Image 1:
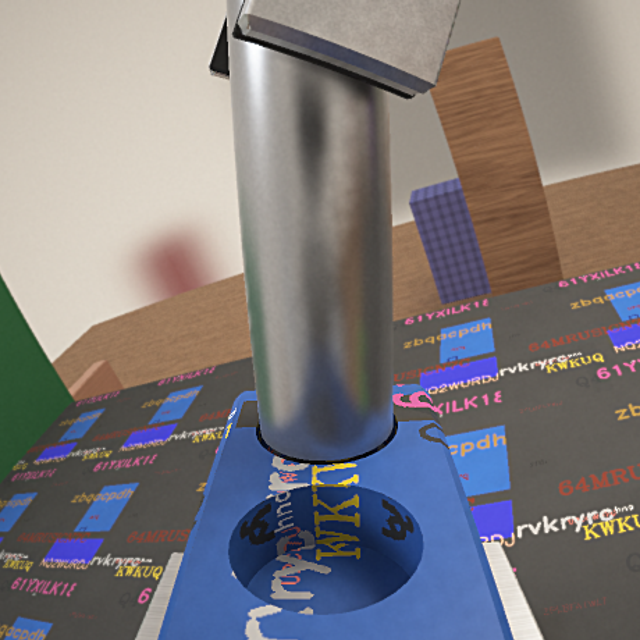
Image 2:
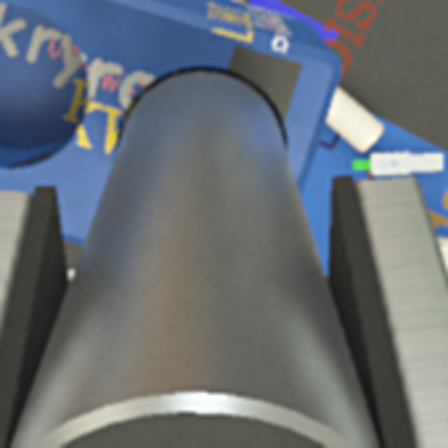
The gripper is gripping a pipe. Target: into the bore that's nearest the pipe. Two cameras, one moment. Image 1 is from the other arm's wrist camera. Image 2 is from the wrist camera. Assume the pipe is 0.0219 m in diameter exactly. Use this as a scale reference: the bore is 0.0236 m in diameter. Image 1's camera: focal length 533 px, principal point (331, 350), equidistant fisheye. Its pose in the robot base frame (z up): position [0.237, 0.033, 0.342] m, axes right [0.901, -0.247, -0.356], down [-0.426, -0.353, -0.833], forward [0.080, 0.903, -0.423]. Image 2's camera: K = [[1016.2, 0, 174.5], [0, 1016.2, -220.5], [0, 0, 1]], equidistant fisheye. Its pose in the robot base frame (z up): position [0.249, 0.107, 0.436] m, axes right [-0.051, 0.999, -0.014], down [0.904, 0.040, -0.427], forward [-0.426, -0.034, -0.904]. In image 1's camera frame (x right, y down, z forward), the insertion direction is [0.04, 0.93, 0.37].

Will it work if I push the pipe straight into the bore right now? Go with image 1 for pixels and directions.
Yes. It's lined up and straight, so push it straight in.
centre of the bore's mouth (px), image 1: (326, 424)
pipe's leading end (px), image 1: (326, 424)
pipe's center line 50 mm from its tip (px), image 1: (310, 104)
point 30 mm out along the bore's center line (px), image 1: (317, 243)
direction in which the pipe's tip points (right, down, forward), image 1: [0.04, 0.93, 0.37]
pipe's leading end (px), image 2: (201, 149)
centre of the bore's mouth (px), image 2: (201, 149)
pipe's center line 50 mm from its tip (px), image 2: (199, 286)
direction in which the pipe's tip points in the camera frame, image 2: [0.03, 0.11, 0.99]
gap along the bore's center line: 0 mm
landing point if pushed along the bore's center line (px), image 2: (201, 149)
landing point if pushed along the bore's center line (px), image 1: (326, 424)
